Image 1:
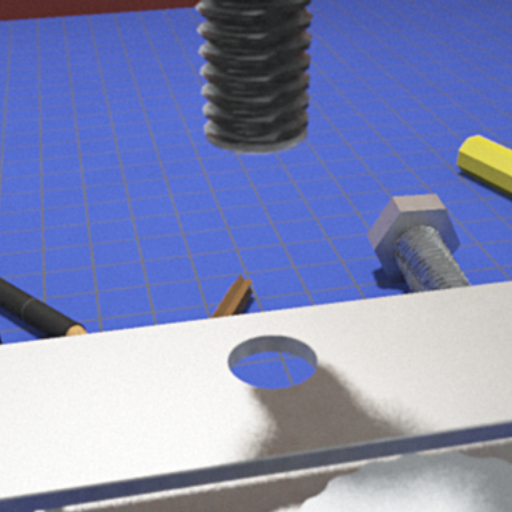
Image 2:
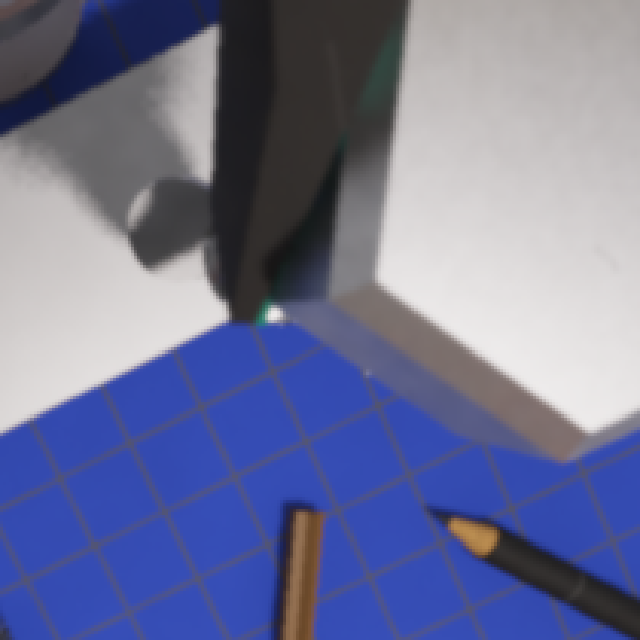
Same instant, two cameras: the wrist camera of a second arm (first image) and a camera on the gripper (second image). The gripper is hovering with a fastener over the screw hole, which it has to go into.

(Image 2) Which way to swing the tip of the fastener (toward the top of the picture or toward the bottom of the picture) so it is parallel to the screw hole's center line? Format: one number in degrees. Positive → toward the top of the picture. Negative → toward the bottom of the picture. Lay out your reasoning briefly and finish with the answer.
Tip at (269, 254)
50 mm back along its center line: (429, 210)
If it were straight, that would be at (430, 203)
The difference has a component of 6.8 px toward the bottom of the picture
At about 12.17 px/mm, that's 6.8 / 12.17 = 0.6 mm
Its tail end leans asin(0.6 / 50) = 1° that way, so its tip points toward the top of the picture
Final answer: -1
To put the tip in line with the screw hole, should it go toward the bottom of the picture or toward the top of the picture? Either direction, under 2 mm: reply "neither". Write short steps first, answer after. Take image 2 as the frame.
Tip at (269, 254), screw hole at (180, 229)
Gap along the axis ≈ 44.4 mm
Pushed straight in, it lands at (206, 273)
Its miss has a component of 44.8 px toward the bottom of the picture
Scale that way ≈ 5.34 px/mm
Offset = 44.8 / 5.34 = 8.4 mm
Final answer: Up
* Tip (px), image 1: (256, 136)
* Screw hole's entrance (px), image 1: (272, 360)
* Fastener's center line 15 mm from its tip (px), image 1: (255, 45)
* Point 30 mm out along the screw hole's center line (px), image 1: (272, 232)
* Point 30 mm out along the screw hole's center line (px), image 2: (212, 207)
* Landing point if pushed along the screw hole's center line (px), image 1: (259, 336)
